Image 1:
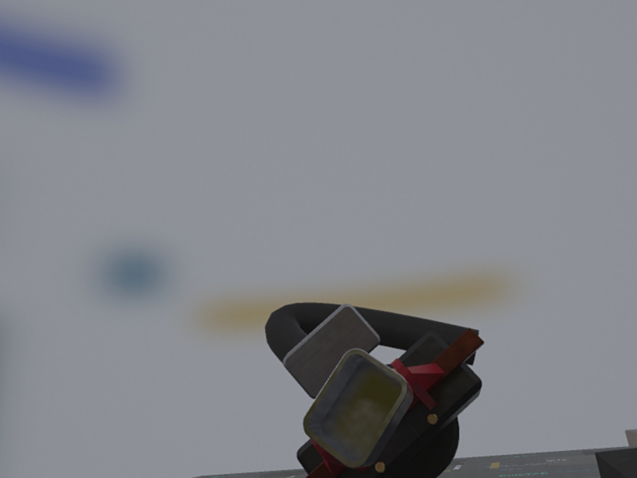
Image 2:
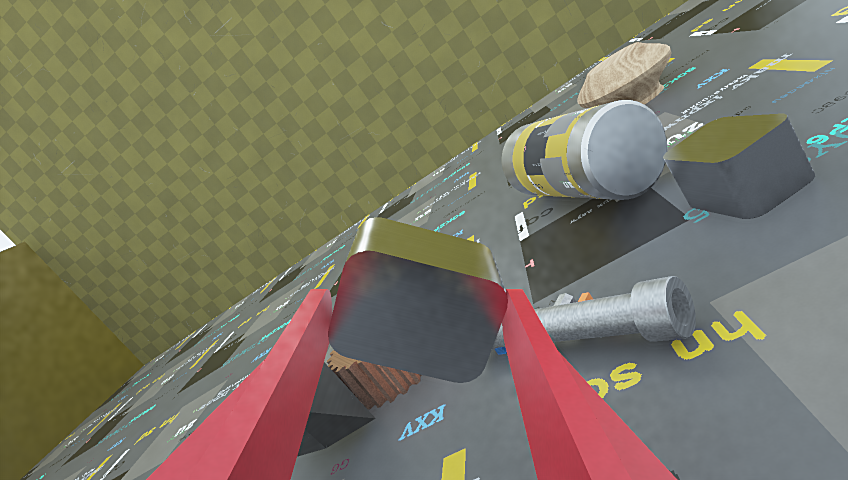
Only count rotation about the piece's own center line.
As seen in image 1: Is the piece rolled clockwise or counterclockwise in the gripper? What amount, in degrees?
15 degrees counterclockwise
